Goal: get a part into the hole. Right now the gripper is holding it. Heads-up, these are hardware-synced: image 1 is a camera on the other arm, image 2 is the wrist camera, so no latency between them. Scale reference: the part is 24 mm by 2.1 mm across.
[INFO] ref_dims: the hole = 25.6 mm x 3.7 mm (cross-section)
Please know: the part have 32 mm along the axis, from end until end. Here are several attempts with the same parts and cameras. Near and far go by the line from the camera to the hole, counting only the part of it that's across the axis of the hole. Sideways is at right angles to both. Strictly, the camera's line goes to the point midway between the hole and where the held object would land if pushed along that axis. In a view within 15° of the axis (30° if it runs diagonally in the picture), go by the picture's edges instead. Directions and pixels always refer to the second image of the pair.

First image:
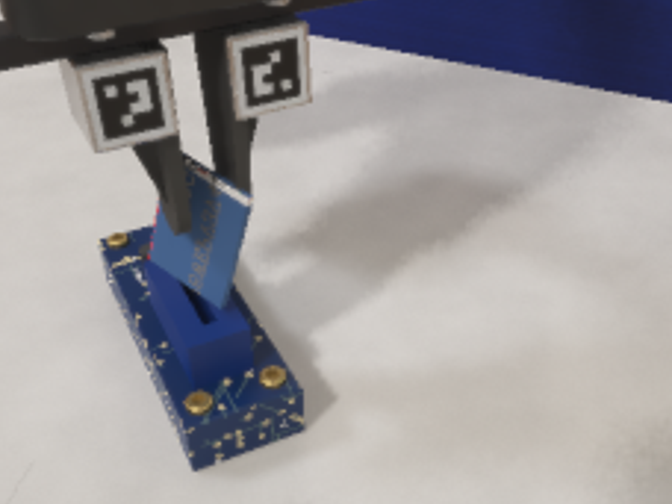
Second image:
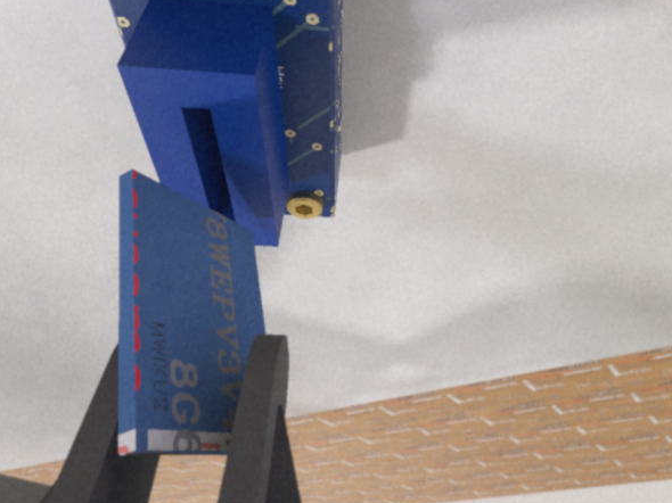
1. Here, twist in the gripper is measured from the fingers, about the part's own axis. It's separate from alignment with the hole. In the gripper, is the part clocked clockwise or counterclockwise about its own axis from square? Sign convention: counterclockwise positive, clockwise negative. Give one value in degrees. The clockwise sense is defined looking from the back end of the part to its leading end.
29
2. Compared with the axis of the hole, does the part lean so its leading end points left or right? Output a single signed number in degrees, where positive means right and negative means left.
-17
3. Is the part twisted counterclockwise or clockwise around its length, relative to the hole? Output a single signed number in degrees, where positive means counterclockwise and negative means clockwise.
30
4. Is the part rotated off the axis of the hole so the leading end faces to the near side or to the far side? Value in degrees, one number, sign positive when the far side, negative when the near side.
-1
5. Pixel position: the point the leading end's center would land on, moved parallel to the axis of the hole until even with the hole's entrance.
[202, 177]

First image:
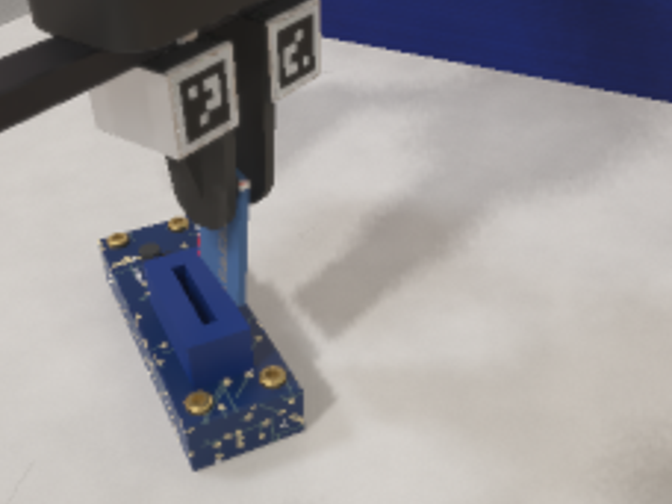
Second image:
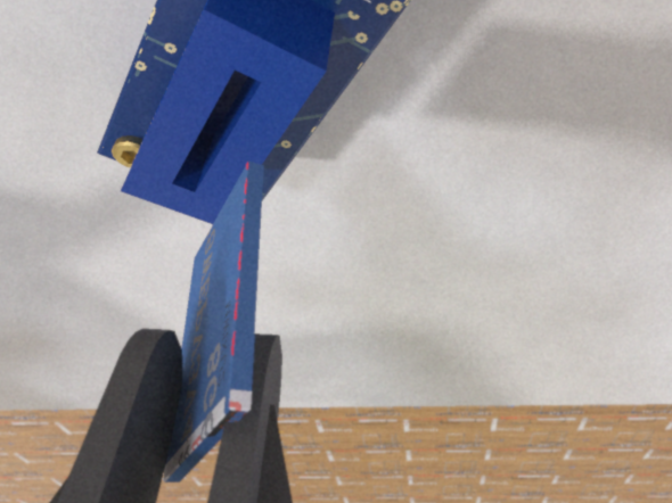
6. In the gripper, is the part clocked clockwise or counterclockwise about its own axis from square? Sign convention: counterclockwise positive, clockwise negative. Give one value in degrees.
-26
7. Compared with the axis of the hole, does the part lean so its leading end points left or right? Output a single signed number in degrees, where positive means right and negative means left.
-7
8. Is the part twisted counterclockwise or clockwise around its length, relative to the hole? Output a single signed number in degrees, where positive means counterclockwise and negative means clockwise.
3
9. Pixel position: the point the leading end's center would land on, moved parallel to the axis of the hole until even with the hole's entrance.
[235, 179]

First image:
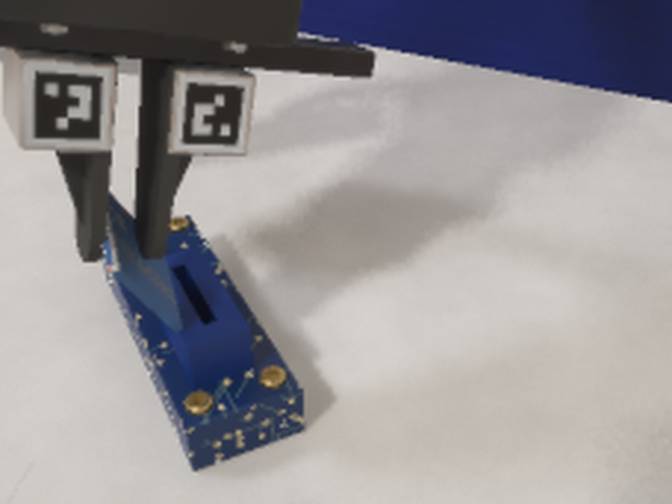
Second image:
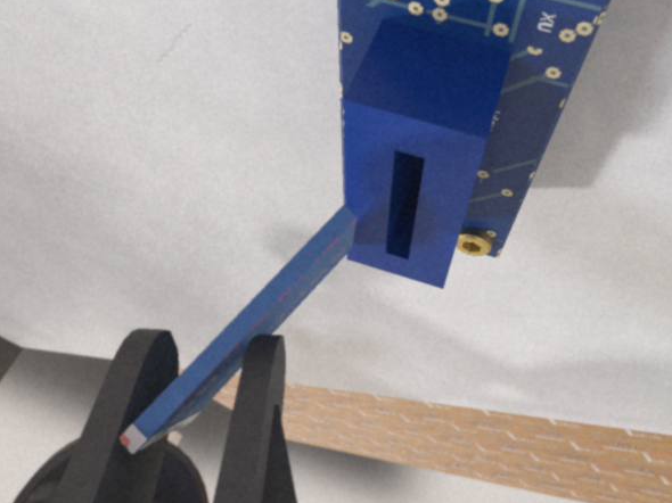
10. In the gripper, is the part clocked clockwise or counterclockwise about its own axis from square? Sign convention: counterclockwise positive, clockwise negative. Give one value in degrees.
-2
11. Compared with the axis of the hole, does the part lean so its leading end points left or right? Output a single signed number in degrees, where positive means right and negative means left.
22
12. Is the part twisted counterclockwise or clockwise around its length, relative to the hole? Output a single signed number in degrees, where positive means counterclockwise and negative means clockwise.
-12
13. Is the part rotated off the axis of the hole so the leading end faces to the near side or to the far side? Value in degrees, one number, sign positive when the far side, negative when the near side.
-18
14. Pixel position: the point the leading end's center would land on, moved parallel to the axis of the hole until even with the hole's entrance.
[359, 204]

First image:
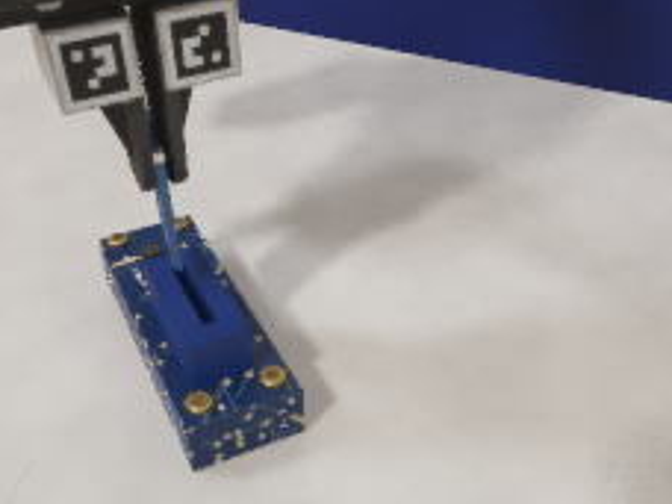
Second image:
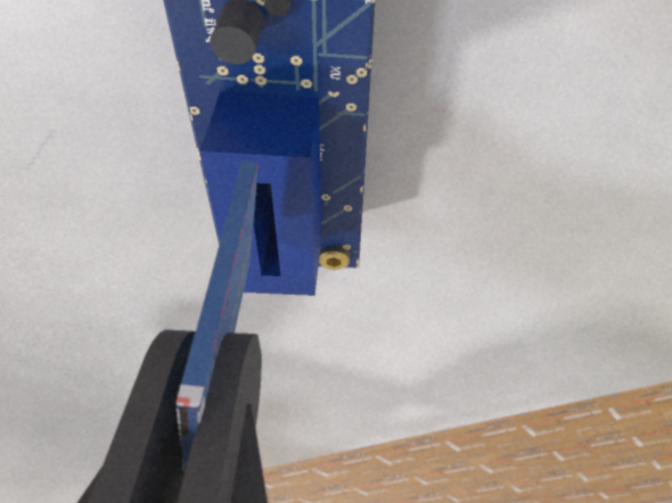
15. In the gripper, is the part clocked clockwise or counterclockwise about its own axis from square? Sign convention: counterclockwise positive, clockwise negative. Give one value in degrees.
-8
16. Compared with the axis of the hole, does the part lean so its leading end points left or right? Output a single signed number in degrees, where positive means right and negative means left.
0
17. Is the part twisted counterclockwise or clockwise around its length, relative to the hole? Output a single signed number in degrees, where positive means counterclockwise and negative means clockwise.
-8
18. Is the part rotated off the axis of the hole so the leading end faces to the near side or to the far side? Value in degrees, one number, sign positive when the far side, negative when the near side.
0
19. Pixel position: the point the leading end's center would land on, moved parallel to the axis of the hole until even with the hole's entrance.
[254, 180]

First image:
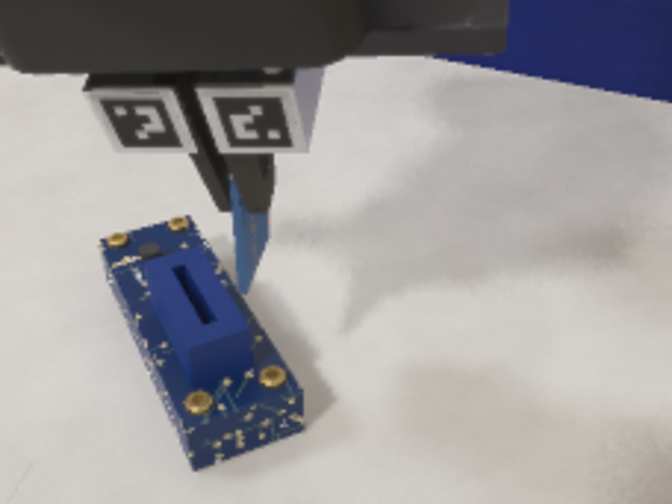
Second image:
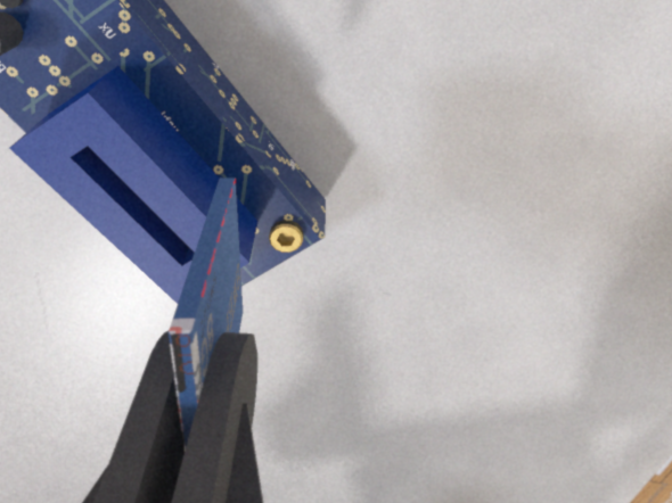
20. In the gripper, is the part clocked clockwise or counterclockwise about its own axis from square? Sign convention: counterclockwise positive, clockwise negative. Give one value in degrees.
1
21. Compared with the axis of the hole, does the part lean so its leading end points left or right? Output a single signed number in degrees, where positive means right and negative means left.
-1
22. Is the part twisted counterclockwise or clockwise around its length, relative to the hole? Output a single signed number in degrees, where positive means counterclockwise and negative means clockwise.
-36
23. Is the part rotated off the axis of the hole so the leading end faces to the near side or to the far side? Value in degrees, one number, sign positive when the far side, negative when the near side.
1
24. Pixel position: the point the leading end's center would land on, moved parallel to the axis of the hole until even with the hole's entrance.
[242, 210]
